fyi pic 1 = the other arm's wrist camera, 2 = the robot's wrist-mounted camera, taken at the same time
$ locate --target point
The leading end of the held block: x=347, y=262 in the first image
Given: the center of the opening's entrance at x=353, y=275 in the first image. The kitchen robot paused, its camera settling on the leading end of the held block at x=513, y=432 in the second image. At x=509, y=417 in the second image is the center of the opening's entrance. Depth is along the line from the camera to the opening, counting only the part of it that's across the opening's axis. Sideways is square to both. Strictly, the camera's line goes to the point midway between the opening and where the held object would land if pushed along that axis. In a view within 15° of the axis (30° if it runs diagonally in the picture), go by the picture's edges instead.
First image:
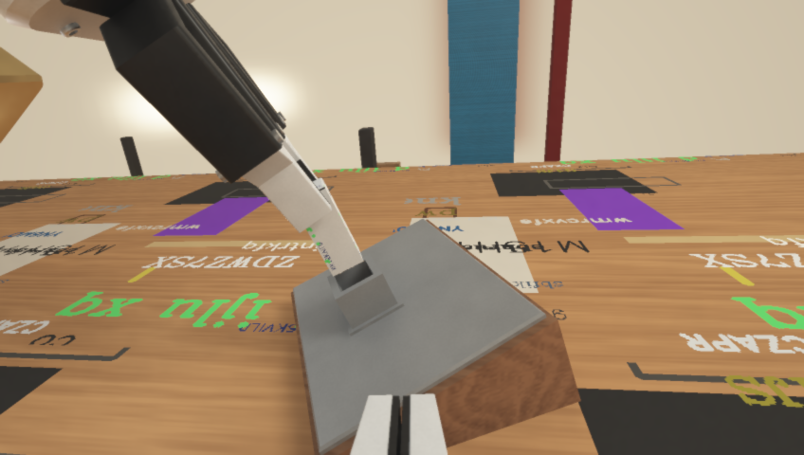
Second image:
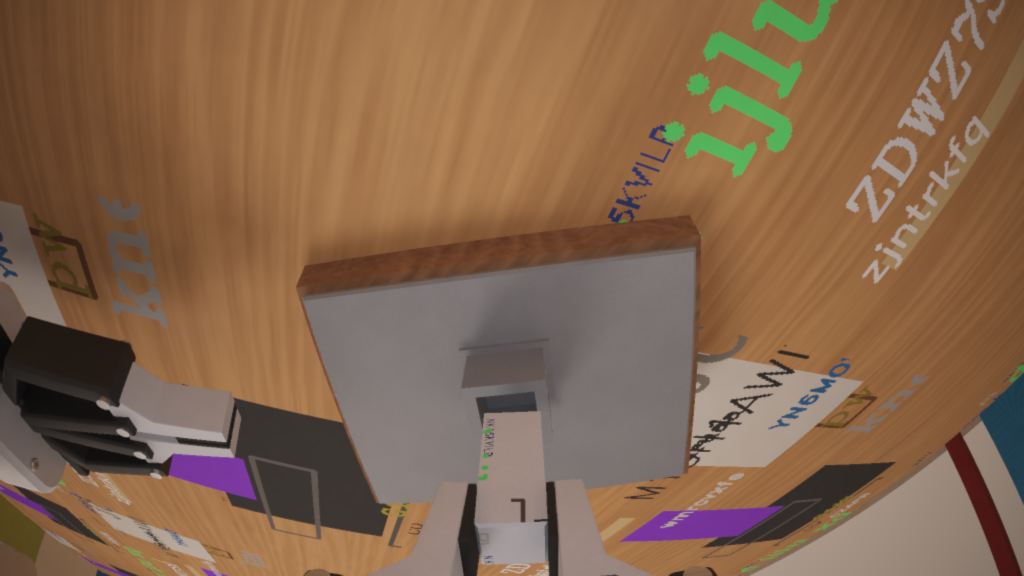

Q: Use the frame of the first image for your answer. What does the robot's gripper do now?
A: Turn the held block 5° counterclockwise, as seen from its tail end. Shift the held block 1 mm towards the camera. Then push it straight in.
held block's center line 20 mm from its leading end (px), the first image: x=326, y=224
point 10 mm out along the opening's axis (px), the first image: x=343, y=257
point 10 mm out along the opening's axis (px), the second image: x=508, y=441
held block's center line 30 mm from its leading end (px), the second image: x=513, y=520
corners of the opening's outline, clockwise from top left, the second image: x=475, y=397, x=534, y=391, x=540, y=436, x=485, y=441
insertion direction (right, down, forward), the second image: [0.01, -0.39, 0.92]
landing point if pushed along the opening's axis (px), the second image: x=513, y=417
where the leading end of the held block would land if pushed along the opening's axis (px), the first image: x=353, y=273
